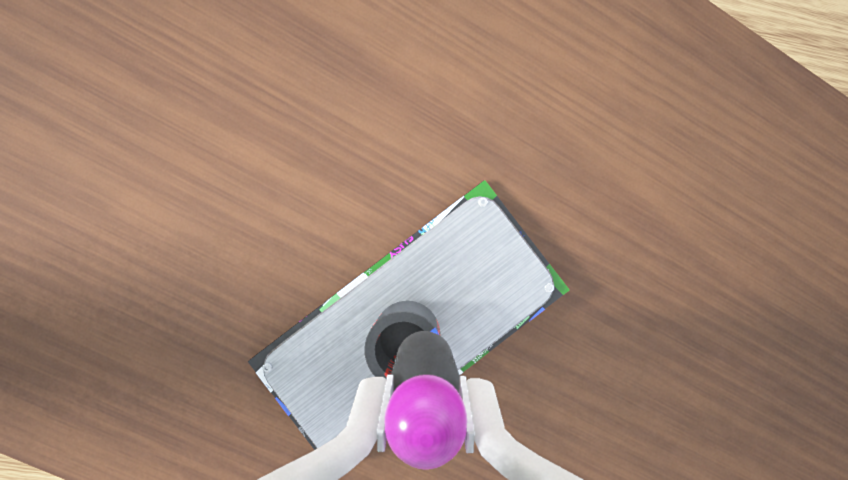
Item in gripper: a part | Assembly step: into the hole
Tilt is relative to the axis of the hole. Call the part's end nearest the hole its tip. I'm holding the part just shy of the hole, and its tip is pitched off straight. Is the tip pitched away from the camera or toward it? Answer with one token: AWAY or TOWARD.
AWAY
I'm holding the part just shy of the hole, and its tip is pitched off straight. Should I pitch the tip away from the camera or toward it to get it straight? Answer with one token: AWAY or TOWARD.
TOWARD
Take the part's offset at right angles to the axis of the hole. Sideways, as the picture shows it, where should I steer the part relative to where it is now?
Further left
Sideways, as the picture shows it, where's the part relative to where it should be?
Too far right
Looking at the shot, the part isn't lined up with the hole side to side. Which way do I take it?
Left
